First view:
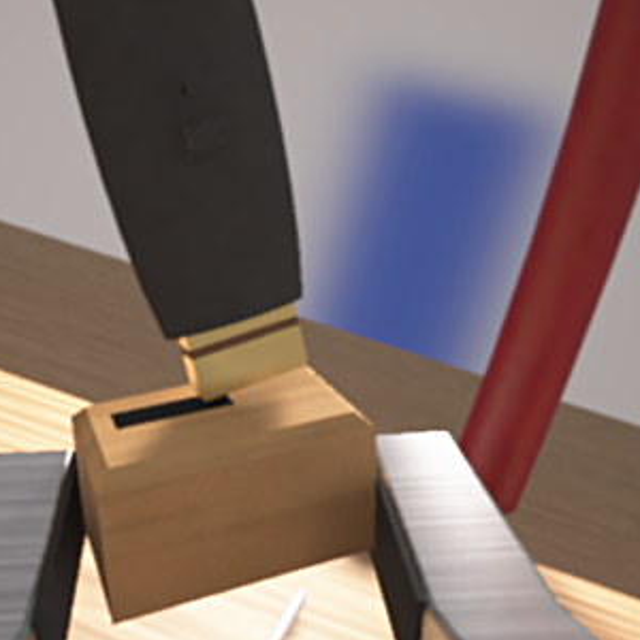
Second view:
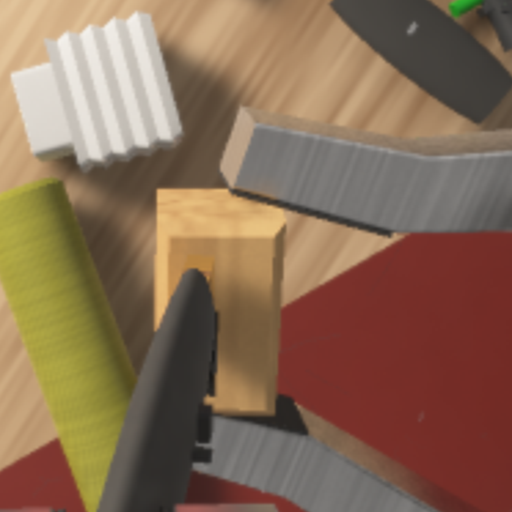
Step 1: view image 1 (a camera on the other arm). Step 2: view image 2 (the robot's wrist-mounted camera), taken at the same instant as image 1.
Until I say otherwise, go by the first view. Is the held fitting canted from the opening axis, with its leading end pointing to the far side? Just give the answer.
no
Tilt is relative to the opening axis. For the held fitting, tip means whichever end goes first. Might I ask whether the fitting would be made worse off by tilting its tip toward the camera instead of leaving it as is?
Yes
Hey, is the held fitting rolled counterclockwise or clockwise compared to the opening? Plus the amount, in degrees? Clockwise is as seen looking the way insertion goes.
0°
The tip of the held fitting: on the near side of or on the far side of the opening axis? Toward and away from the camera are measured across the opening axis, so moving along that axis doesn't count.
far side
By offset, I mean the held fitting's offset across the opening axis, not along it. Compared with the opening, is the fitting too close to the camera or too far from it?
Too far
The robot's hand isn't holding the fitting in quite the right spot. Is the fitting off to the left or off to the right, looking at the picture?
It's off to the right.
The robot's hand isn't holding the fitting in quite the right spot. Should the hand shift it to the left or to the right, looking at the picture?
It should shift it to the left.
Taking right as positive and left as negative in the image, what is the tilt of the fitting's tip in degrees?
10°
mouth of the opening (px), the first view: (172, 409)
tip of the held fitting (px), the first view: (251, 379)
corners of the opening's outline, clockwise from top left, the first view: (109, 414), (223, 389), (235, 404), (116, 430)
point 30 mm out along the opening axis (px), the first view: (147, 129)
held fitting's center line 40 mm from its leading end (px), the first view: (160, 18)
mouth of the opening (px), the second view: (203, 354)
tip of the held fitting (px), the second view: (201, 295)
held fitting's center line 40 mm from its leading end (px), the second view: (145, 497)
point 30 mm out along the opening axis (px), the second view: (212, 475)
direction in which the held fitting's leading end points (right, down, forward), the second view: [0.22, -0.49, 0.84]
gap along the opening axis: 1 mm
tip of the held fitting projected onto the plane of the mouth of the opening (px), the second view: (201, 291)
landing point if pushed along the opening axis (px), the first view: (251, 389)
